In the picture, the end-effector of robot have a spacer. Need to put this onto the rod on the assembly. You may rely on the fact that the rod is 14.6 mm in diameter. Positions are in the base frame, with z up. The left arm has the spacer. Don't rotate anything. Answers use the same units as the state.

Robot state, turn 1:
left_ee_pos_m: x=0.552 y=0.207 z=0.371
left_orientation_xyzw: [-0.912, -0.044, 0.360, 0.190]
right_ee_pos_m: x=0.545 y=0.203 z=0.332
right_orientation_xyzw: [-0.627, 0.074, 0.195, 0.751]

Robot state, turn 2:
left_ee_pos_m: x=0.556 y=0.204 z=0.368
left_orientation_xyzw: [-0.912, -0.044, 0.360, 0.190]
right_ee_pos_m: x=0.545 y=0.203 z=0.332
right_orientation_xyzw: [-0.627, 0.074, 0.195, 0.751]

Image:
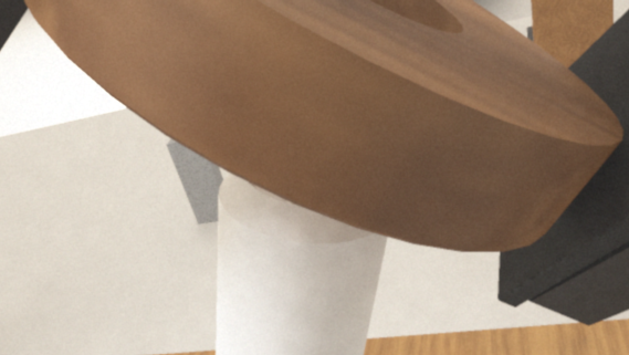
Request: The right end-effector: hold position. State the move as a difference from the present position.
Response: x=0.000 y=0.000 z=0.000
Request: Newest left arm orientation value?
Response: [-0.912, -0.044, 0.360, 0.190]
